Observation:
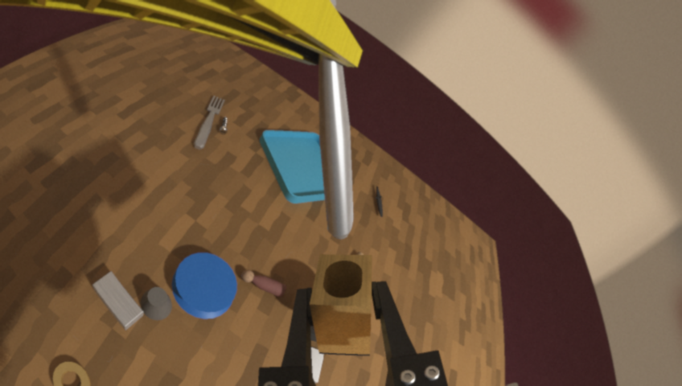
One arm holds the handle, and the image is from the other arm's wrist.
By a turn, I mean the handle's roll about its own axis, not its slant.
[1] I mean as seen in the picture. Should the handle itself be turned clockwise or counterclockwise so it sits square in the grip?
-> Clockwise
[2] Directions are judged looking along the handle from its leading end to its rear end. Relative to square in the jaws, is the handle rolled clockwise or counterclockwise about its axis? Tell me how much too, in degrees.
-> 30 degrees clockwise
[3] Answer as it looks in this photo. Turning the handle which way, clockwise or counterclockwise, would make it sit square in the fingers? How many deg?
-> 30 degrees clockwise
